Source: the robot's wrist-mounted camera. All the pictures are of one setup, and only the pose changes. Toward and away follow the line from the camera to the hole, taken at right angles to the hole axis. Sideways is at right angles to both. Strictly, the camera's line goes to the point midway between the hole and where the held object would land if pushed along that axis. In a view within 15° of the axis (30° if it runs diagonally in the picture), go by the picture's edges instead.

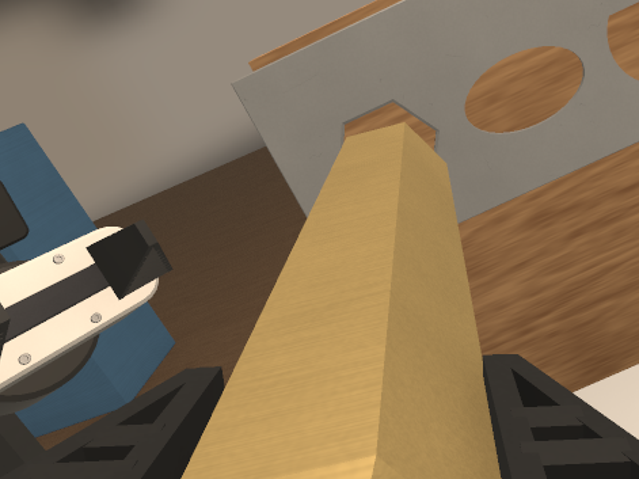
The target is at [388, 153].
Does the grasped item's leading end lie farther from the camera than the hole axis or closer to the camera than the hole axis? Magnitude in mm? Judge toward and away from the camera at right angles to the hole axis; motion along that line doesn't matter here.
0.0 mm
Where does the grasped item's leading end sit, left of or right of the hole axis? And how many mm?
0.0 mm
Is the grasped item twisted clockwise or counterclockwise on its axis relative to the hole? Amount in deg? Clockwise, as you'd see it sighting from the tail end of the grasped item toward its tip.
clockwise, 10.4 degrees

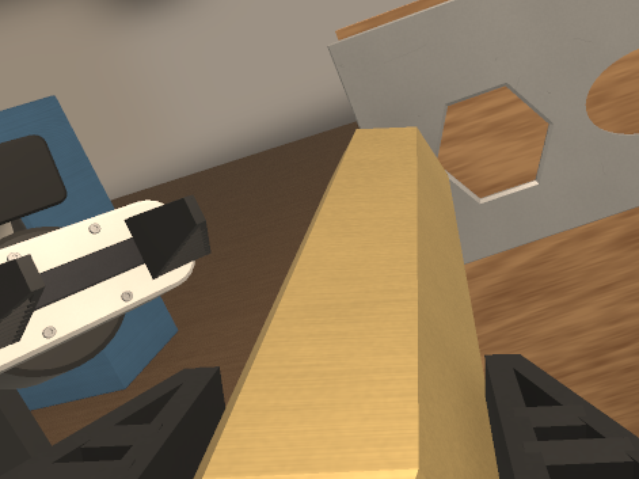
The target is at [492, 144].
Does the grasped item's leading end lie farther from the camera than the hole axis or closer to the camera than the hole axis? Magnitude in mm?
farther, 4.7 mm
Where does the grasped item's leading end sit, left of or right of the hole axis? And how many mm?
left, 30.9 mm
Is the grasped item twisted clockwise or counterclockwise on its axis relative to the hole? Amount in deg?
clockwise, 17.3 degrees

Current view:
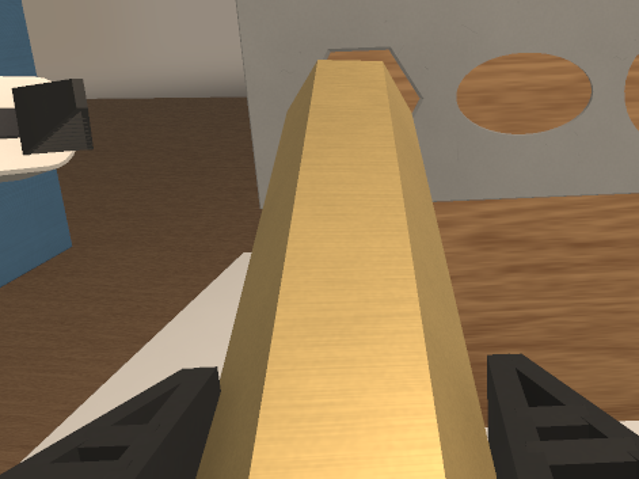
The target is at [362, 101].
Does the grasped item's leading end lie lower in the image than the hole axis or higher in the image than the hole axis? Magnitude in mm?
lower, 0.1 mm
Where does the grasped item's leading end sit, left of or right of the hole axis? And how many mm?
left, 2.2 mm
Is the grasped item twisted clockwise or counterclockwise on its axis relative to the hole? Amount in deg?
clockwise, 4.9 degrees

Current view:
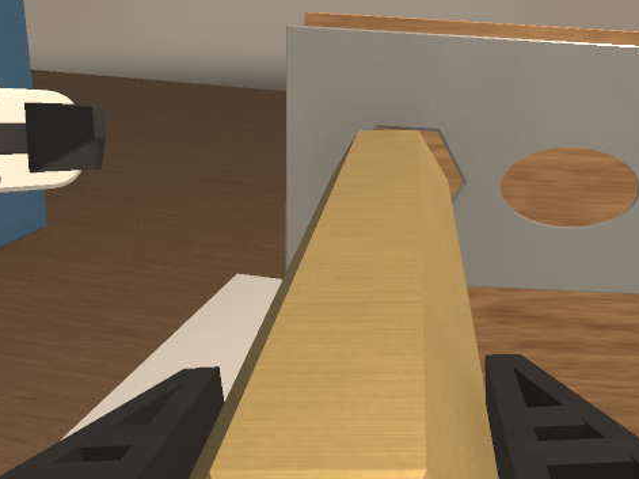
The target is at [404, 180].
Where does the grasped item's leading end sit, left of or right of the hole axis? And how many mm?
left, 4.6 mm
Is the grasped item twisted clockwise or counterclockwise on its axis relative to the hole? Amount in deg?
counterclockwise, 2.9 degrees

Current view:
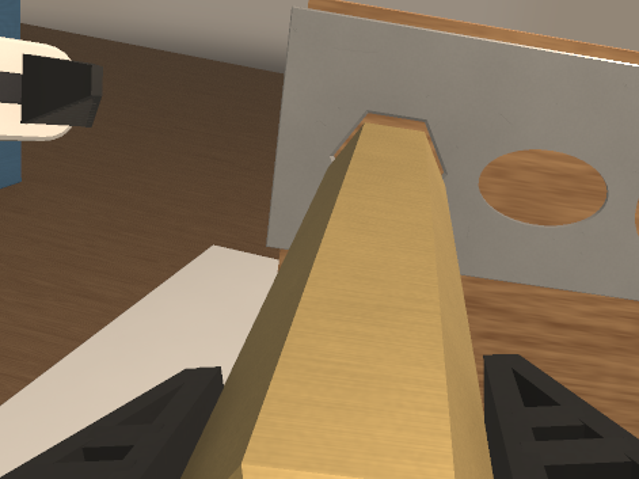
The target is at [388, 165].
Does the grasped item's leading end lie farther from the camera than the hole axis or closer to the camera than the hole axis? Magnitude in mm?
farther, 0.1 mm
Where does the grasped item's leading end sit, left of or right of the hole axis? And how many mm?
left, 0.1 mm
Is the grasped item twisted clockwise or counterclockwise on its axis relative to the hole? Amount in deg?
0.0 degrees

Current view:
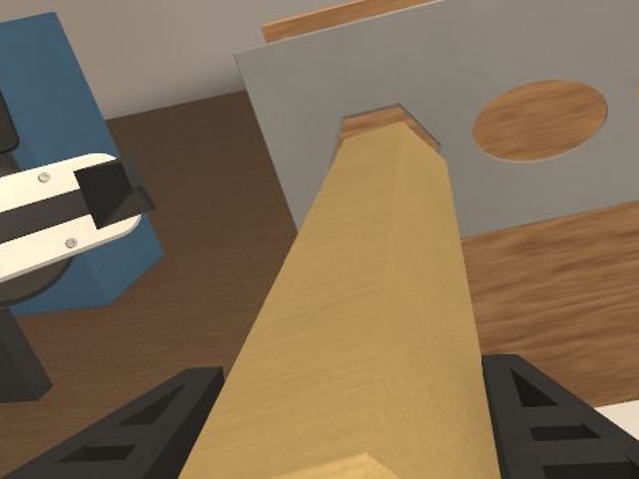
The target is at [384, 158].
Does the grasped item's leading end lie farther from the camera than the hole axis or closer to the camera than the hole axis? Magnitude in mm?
farther, 0.3 mm
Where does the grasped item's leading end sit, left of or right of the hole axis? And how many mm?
right, 2.7 mm
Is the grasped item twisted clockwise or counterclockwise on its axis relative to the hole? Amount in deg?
counterclockwise, 2.9 degrees

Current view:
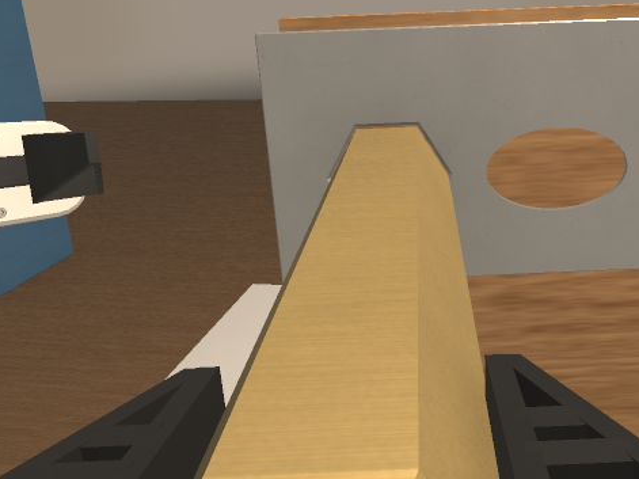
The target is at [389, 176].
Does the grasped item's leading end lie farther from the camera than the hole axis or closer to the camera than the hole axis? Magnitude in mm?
0.0 mm
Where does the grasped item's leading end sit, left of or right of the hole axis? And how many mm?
0.0 mm
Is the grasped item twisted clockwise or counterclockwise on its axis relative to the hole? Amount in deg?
0.0 degrees

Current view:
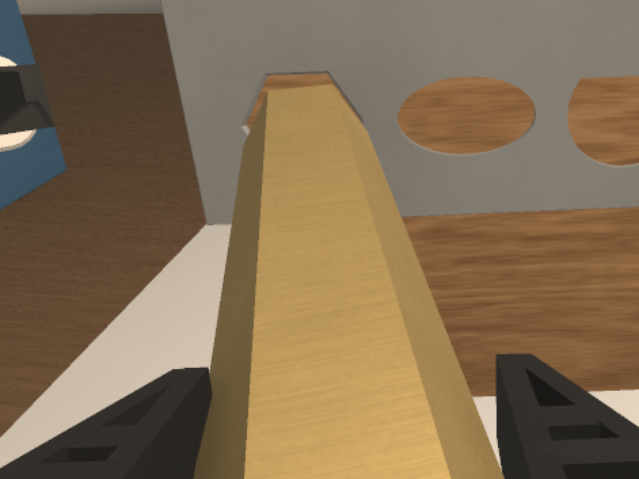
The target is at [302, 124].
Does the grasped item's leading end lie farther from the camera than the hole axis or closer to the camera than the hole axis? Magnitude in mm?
closer, 1.6 mm
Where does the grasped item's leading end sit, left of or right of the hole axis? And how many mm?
right, 2.5 mm
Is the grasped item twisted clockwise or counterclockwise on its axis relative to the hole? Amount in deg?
0.0 degrees
